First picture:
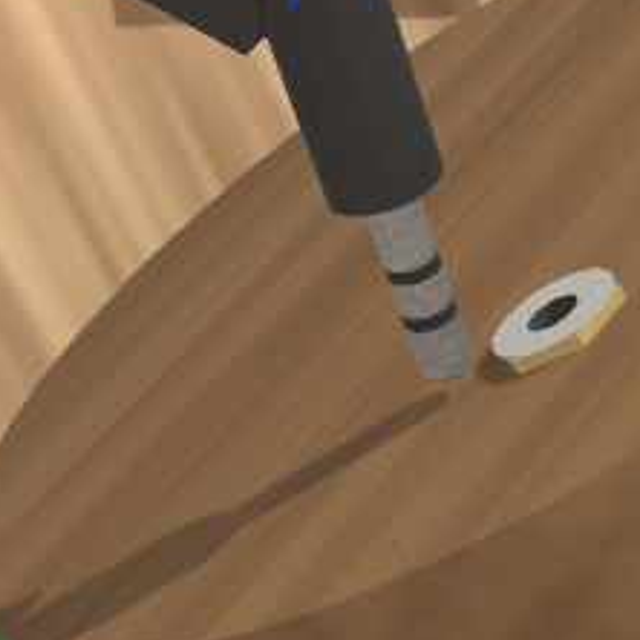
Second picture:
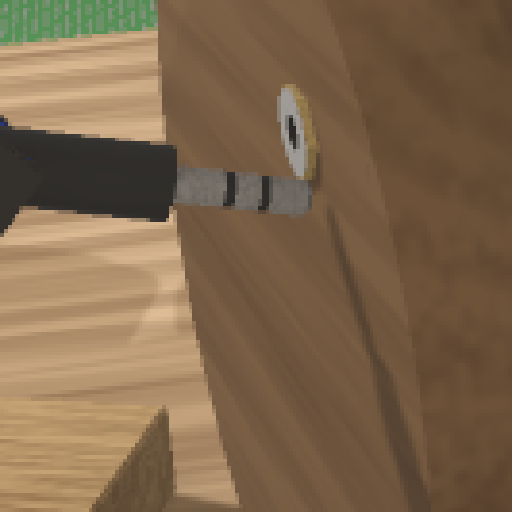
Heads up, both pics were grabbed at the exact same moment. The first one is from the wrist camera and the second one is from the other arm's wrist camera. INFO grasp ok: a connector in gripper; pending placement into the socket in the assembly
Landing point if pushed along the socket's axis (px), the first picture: x=452, y=375
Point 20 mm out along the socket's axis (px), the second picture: x=95, y=168
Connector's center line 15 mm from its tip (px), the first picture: x=380, y=168

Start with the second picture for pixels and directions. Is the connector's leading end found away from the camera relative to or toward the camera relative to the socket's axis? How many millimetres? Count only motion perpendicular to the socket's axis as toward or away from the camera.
3.6 mm toward

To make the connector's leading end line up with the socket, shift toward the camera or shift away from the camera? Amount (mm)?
3.6 mm away
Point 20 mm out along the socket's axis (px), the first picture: x=386, y=52
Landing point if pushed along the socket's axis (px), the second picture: x=314, y=197
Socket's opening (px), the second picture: x=292, y=132
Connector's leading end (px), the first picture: x=448, y=369
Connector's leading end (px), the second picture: x=309, y=198
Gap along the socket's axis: 0.5 mm
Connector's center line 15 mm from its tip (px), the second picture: x=158, y=182
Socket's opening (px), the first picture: x=552, y=313

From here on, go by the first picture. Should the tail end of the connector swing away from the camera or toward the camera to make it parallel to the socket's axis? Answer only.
Away

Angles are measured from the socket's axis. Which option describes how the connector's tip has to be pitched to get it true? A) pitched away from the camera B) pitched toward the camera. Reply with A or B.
B
